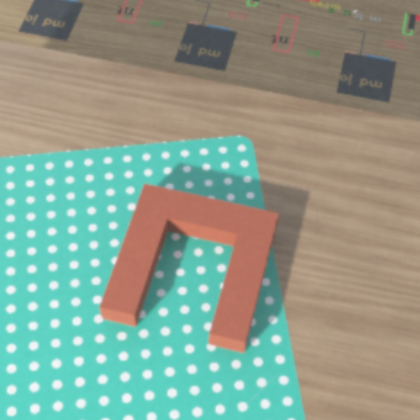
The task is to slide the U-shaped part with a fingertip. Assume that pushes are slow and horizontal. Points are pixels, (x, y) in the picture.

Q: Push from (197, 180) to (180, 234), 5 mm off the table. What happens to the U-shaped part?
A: It slides, and turns counterclockwise by about 10° (seen from above).
